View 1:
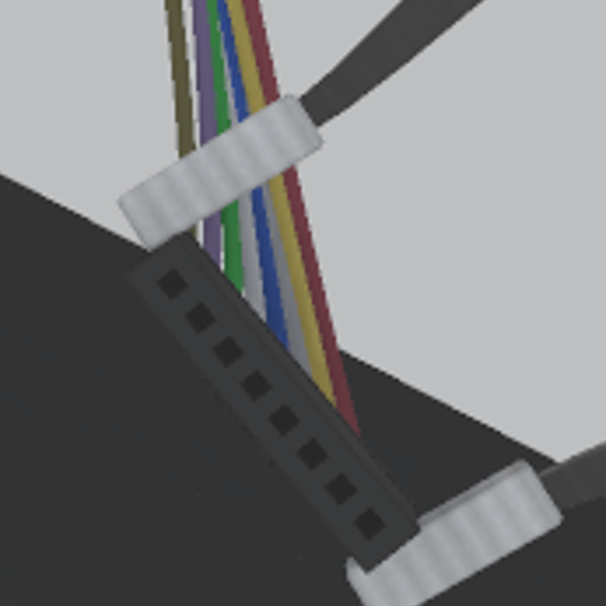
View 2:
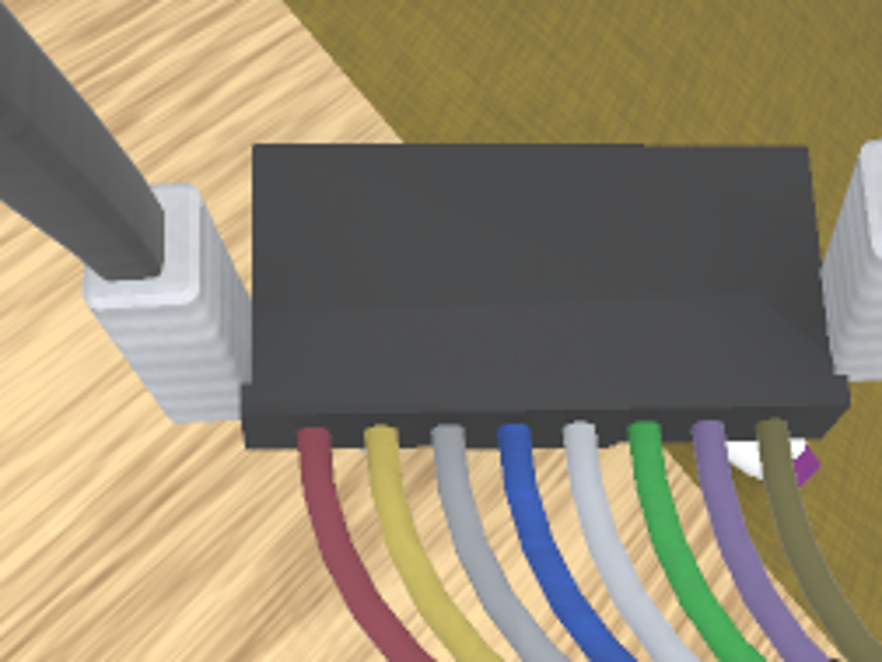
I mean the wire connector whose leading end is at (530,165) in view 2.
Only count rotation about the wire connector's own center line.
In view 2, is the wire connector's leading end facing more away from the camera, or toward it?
Away
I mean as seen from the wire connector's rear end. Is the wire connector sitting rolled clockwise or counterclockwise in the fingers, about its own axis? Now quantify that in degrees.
8° clockwise
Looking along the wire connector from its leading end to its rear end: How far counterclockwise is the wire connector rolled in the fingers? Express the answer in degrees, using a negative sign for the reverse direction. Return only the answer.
+8
